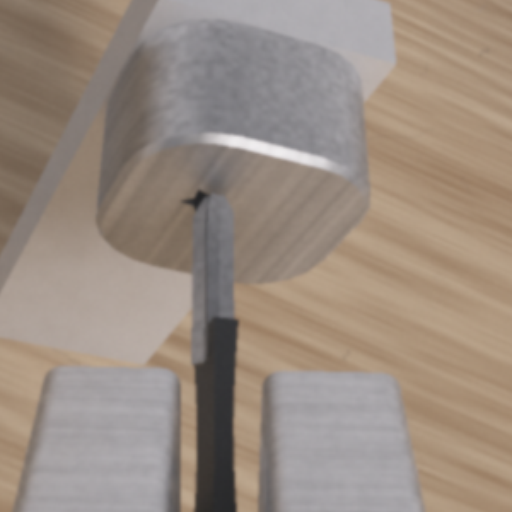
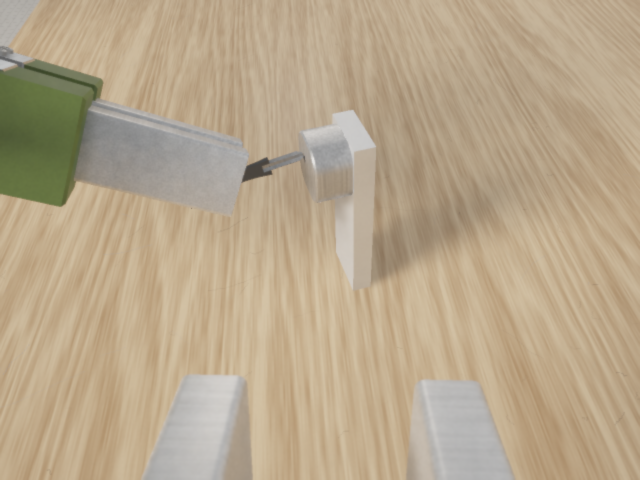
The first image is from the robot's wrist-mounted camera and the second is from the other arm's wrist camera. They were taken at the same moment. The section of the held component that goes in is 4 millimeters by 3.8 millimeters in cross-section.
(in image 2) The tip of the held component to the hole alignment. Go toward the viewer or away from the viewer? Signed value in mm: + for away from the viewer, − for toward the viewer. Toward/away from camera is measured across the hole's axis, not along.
1

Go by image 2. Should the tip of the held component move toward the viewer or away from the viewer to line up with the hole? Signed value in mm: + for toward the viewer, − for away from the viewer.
-1

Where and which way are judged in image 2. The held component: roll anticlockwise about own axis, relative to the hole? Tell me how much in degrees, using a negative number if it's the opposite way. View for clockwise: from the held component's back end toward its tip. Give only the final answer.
5.5

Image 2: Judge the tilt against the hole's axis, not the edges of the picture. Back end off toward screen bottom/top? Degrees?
Toward screen bottom, 6.4°

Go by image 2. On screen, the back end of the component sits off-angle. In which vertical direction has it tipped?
Down

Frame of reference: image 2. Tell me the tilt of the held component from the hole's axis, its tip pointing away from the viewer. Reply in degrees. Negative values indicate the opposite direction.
-0.8

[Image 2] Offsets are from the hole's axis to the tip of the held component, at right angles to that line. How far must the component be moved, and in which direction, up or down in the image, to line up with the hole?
1 mm down

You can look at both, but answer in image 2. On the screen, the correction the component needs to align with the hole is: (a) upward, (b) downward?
(b) downward
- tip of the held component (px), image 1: (215, 197)
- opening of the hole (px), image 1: (204, 202)
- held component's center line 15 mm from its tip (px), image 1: (215, 352)
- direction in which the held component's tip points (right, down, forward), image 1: [0.01, -0.85, 0.53]
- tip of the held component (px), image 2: (302, 154)
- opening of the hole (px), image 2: (304, 158)
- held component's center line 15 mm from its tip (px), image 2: (264, 167)
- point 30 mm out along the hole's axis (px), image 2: (225, 174)
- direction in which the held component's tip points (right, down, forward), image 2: [0.93, -0.33, 0.14]
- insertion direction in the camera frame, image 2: [0.96, -0.23, 0.18]
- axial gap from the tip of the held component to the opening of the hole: 1 mm
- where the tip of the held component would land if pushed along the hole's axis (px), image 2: (304, 154)
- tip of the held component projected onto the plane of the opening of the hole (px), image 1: (215, 193)
